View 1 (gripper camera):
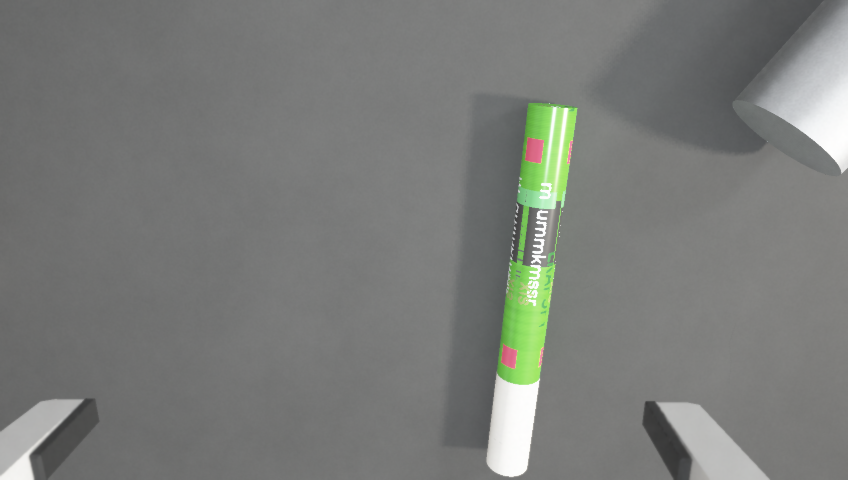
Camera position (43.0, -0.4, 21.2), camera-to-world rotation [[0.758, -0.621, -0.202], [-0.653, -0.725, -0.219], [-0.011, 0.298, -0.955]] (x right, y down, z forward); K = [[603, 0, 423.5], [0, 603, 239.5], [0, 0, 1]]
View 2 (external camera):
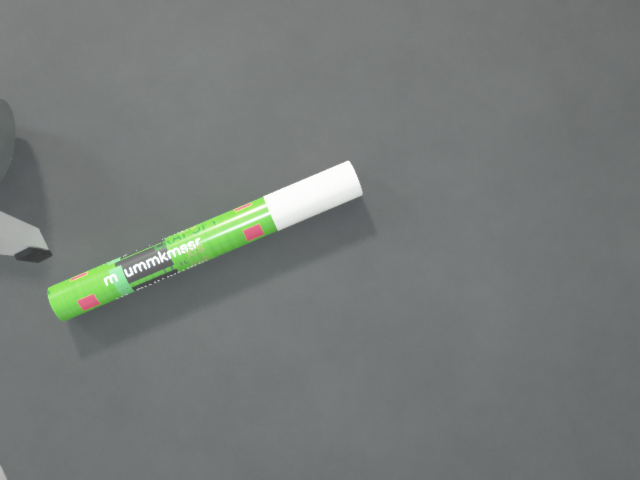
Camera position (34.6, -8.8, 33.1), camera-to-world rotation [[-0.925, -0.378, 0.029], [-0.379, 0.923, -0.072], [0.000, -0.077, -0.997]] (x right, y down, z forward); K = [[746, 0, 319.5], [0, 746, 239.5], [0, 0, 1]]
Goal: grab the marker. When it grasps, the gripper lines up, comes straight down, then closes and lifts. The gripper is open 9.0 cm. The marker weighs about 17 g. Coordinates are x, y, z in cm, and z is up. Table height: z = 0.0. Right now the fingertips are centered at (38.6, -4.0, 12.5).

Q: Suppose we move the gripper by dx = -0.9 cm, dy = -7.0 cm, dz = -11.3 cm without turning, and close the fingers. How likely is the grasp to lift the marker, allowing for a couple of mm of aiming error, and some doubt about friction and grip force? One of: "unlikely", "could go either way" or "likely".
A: could go either way

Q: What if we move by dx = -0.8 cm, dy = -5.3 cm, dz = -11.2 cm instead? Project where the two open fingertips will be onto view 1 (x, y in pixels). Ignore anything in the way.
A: (357, 344) and (604, 345)
